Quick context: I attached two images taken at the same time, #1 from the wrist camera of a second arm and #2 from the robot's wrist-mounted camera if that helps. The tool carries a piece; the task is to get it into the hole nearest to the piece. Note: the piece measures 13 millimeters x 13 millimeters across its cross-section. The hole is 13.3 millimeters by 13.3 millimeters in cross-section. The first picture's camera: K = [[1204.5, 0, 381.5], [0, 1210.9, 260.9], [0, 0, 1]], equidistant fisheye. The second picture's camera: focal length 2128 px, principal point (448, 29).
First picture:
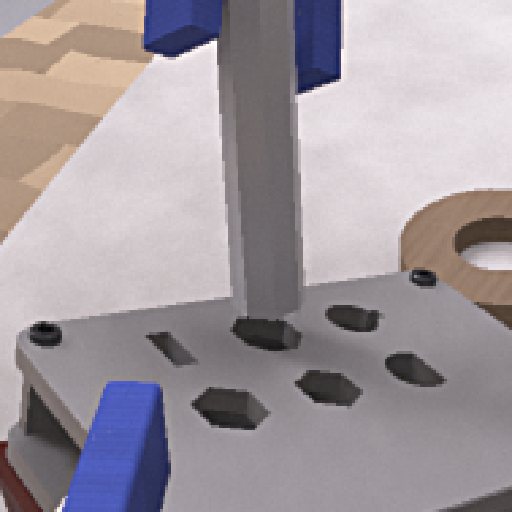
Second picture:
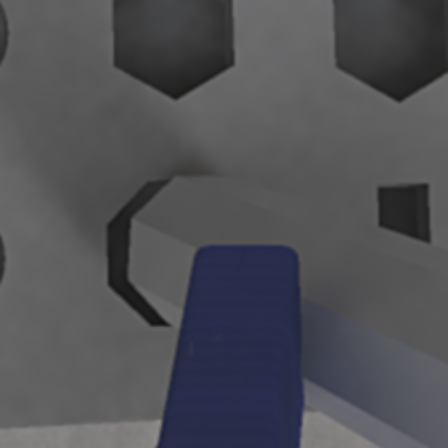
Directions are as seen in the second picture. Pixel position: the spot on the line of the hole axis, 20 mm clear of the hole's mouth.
(214, 242)

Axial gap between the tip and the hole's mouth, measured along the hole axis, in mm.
5.9 mm

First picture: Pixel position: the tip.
(269, 306)

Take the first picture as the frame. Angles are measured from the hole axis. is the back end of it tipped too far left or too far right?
left

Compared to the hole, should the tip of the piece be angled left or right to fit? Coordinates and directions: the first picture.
Left.

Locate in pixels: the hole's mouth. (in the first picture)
(266, 332)

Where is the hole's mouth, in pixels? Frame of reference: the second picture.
(179, 252)

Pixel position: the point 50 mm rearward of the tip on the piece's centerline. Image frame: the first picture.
(255, 45)

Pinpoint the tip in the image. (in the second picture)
(198, 248)

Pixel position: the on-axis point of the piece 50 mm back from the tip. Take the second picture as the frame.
(423, 351)

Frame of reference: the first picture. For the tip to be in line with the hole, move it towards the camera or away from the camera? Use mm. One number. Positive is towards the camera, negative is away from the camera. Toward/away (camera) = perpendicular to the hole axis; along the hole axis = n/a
-0.6

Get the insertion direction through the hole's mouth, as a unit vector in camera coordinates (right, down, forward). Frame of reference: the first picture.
[-0.22, 0.89, 0.40]

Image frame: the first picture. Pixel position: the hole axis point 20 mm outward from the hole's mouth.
(286, 239)

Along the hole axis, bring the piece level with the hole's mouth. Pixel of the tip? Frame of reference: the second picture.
(188, 251)

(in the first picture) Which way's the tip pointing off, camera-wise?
Toward the camera.

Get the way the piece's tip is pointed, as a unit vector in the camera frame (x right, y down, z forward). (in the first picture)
[0.02, 0.93, 0.37]

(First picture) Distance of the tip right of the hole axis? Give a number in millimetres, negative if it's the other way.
-0.6

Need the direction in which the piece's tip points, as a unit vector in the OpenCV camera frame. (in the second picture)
[-0.41, -0.05, 0.91]

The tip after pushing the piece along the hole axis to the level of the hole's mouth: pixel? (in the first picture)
(263, 333)
